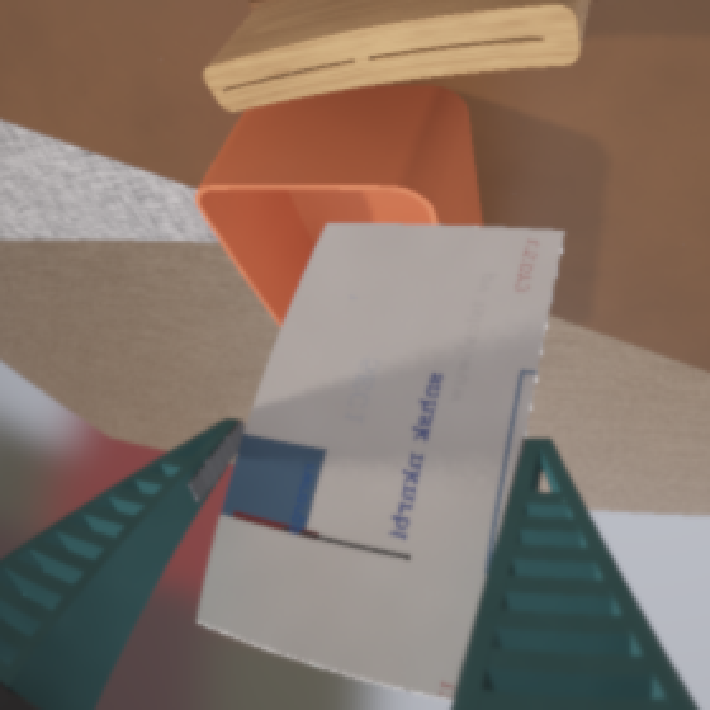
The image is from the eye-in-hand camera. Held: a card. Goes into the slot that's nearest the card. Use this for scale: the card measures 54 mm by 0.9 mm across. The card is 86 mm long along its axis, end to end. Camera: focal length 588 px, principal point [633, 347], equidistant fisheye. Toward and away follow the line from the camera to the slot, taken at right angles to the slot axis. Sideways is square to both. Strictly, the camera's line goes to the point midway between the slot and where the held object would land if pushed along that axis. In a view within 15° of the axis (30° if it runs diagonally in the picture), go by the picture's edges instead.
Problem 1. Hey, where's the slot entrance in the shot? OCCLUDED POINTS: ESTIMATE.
[451, 47]
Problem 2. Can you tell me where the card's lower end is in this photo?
[437, 225]
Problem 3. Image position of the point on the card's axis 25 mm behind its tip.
[401, 329]
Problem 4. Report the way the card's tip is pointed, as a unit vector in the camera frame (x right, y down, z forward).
[0.09, -0.87, 0.48]
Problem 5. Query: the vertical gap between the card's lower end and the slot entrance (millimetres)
68.7
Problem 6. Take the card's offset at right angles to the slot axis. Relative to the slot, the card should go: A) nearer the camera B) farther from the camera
B
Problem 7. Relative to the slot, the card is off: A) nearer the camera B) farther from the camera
A
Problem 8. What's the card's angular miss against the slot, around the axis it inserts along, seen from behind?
2 degrees clockwise
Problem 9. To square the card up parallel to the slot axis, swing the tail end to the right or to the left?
right
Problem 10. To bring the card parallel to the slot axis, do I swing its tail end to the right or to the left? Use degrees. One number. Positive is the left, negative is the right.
-3
